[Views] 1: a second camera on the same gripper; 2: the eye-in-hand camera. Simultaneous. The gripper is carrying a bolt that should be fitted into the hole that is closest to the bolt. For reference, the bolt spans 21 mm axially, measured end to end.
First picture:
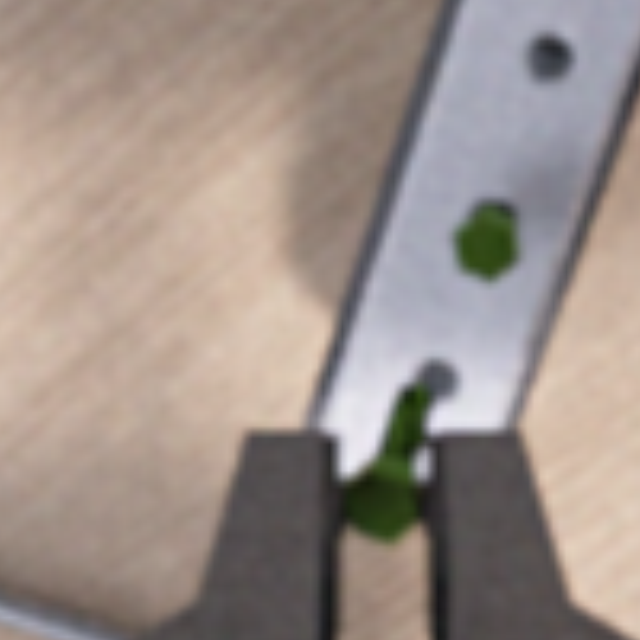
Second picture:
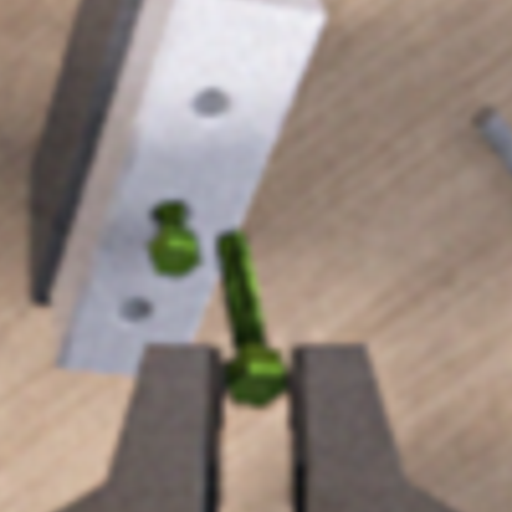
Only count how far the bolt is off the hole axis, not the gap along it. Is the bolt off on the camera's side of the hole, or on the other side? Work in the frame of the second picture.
the other side
